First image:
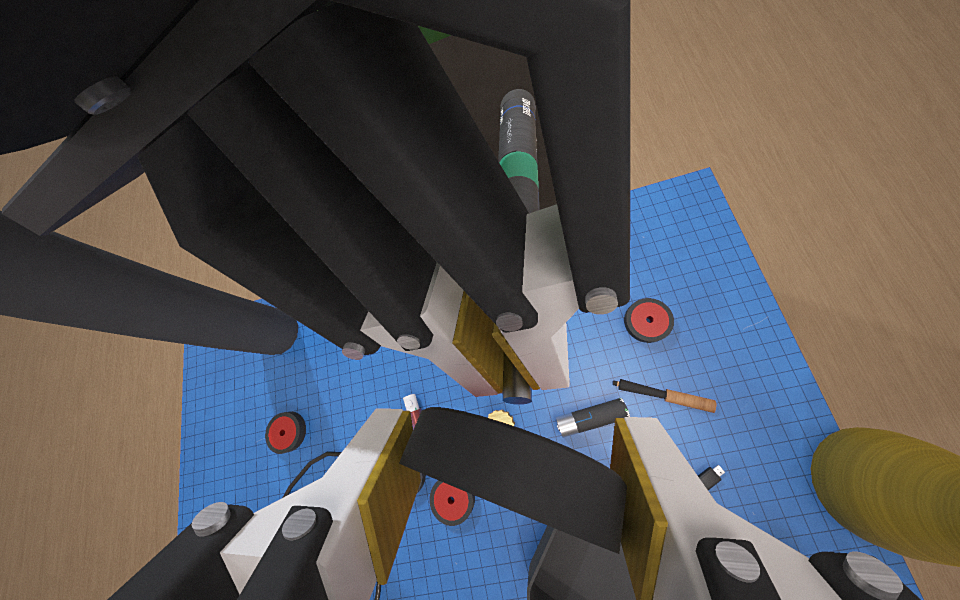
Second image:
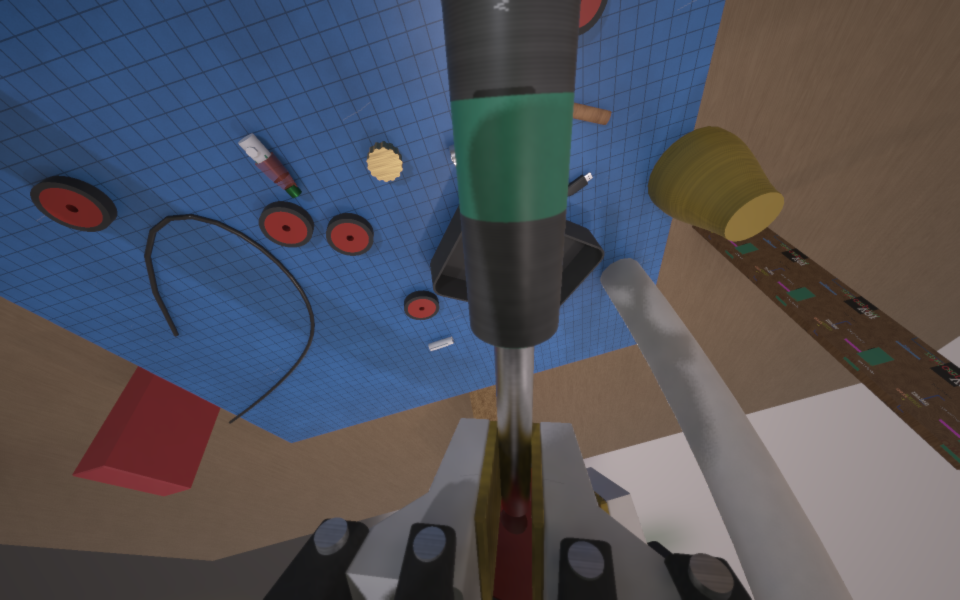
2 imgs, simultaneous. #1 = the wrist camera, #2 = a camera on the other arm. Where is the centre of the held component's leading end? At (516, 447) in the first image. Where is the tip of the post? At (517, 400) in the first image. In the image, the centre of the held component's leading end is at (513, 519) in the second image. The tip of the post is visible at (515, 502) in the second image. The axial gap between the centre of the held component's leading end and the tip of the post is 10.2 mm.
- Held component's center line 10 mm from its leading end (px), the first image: (503, 494)
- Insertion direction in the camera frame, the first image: [0.06, -0.86, 0.51]
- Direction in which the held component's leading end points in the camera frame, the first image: [0.33, -0.82, 0.47]
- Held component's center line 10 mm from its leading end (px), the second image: (505, 541)
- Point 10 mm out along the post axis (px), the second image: (515, 523)
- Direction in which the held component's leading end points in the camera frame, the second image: [0.21, -0.89, -0.41]
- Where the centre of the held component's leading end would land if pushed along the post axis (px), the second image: (513, 497)
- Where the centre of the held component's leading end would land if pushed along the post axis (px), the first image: (516, 402)

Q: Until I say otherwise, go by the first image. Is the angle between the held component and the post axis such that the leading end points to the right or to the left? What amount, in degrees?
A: Right, 16.1°

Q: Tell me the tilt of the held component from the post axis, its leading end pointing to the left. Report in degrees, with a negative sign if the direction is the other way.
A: -16.1

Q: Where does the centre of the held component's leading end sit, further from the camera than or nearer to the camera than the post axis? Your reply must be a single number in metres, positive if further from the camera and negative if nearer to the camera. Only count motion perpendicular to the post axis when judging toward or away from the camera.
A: 0.0012

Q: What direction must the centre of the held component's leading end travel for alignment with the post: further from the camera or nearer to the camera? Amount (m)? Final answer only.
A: Nearer, 0.0012 m

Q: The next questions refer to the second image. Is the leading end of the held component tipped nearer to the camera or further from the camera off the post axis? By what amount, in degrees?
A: Further, 6.0°
